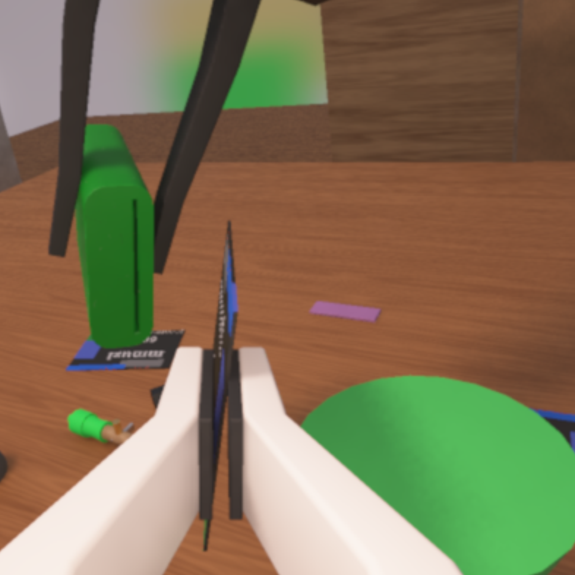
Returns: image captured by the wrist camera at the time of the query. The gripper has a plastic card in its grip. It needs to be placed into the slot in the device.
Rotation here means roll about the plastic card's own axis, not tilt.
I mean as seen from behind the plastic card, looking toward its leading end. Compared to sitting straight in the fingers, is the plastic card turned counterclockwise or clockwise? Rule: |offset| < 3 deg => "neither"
Clockwise
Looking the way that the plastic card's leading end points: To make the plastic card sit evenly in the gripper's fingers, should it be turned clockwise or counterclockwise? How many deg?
7 deg counterclockwise
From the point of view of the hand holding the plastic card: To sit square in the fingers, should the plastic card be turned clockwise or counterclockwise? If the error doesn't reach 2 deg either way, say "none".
Counterclockwise
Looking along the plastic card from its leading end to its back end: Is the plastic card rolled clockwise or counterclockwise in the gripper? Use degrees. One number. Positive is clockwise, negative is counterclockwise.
-7
